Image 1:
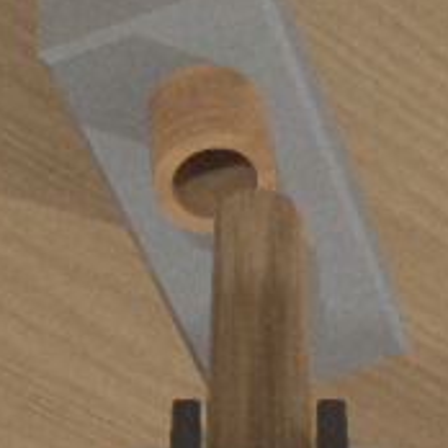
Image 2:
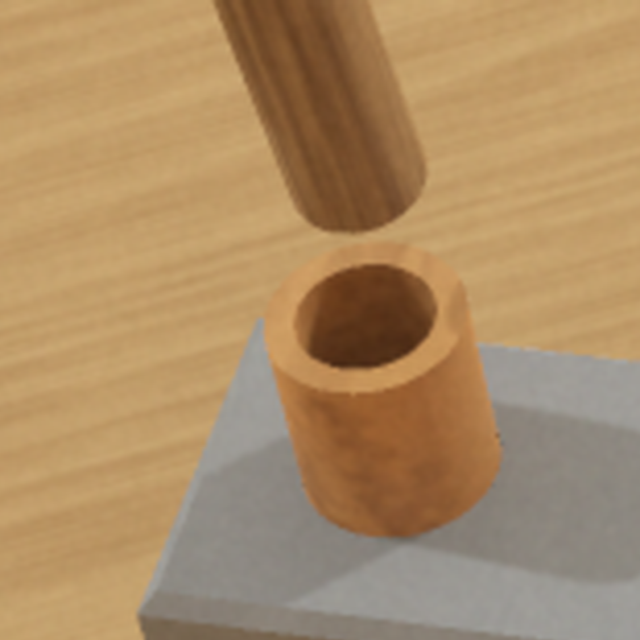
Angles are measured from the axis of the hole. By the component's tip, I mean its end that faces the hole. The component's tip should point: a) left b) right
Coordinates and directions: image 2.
a
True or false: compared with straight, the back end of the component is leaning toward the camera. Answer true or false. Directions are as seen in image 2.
true
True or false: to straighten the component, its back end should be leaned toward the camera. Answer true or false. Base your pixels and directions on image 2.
false
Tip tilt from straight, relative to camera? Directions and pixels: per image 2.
5° away from the camera.
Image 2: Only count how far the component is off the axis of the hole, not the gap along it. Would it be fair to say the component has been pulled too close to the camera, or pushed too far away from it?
pushed
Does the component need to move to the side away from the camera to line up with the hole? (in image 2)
No
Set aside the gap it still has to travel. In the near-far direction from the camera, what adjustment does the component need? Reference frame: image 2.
Move it nearer the camera.
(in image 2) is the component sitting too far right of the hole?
yes
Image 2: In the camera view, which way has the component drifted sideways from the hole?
To the right
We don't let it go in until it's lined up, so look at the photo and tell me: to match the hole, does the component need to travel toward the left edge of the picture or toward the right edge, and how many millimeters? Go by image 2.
Toward the left edge, 2 mm
